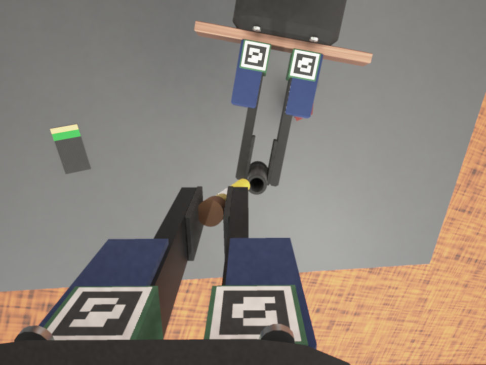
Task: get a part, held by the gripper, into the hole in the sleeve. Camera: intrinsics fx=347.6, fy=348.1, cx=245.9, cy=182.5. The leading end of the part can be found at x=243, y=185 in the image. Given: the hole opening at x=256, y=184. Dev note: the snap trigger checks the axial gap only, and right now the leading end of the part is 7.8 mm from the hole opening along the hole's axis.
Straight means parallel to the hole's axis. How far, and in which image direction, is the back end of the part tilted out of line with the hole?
5° to the left
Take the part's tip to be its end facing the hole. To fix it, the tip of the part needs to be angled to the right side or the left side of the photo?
It needs to be angled to the left side.
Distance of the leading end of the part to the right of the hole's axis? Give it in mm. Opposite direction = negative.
-7.9
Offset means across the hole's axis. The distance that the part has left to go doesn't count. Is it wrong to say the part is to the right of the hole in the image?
Yes
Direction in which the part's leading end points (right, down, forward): [0.14, -0.12, 0.98]
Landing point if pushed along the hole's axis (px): x=243, y=182
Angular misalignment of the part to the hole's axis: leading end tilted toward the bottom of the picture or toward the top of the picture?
Down
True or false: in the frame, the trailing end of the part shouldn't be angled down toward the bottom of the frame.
False
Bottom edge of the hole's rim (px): x=256, y=192
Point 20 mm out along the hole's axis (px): x=256, y=193
